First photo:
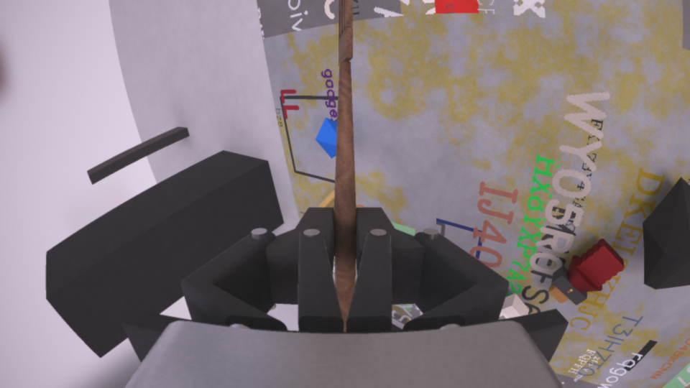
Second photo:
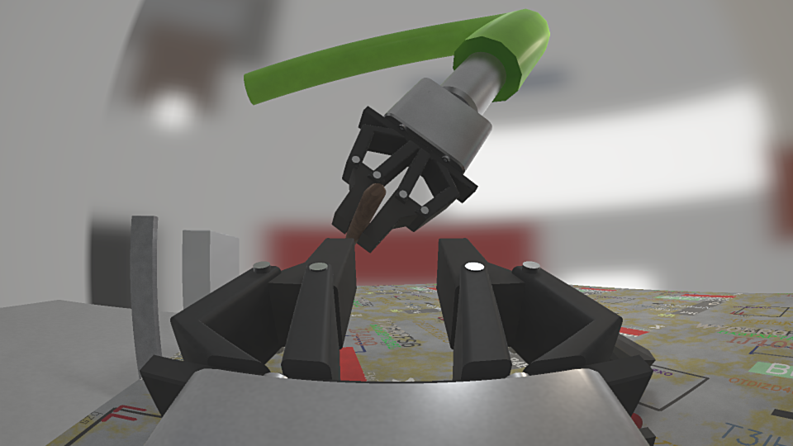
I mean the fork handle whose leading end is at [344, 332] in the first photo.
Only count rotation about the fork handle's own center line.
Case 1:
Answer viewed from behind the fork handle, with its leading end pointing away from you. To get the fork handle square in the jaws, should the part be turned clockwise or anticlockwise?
Clockwise
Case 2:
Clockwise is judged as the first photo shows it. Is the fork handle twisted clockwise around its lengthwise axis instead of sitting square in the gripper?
No
